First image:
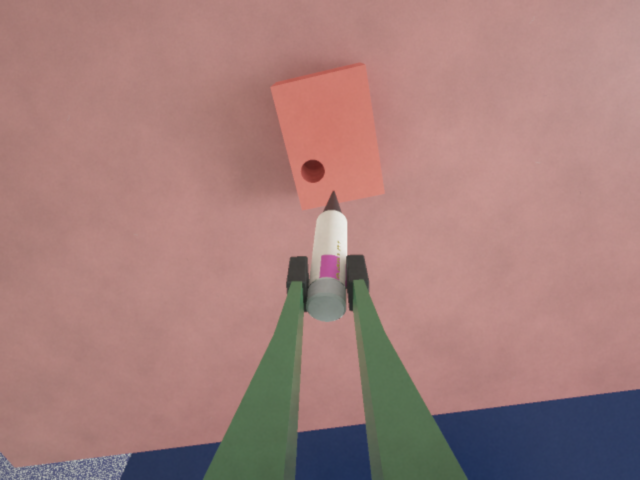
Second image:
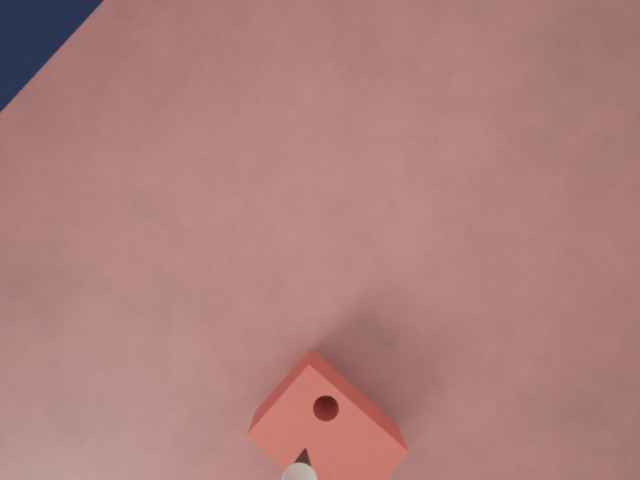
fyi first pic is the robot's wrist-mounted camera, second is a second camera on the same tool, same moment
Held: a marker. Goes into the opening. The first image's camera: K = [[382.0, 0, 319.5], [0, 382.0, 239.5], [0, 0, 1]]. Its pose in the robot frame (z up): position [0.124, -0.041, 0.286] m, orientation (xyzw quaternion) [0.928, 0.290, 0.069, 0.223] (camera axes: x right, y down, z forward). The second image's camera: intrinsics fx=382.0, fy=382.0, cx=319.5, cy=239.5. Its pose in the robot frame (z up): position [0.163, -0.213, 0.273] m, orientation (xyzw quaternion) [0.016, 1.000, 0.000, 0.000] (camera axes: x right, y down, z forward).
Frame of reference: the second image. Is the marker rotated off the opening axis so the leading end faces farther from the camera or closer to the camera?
farther
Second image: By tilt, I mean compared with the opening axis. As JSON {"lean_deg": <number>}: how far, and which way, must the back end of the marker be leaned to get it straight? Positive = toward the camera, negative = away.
{"lean_deg": -8}
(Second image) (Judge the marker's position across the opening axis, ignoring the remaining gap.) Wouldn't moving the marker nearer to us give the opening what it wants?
Yes
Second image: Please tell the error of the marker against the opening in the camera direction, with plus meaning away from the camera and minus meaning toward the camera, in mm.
+6.7 mm
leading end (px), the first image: (333, 191)
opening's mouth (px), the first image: (312, 171)
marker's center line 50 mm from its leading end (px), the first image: (330, 239)
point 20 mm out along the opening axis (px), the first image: (312, 180)
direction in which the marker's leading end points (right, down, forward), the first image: [0.06, -0.57, 0.82]
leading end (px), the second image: (305, 449)
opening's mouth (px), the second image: (325, 408)
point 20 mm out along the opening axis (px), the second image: (326, 423)
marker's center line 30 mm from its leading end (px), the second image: (300, 475)
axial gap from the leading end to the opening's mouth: 35.3 mm
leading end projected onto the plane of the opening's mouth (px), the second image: (307, 418)
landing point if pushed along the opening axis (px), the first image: (332, 173)
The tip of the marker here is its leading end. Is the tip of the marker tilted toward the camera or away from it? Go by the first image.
toward
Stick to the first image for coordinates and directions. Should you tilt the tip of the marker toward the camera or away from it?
away
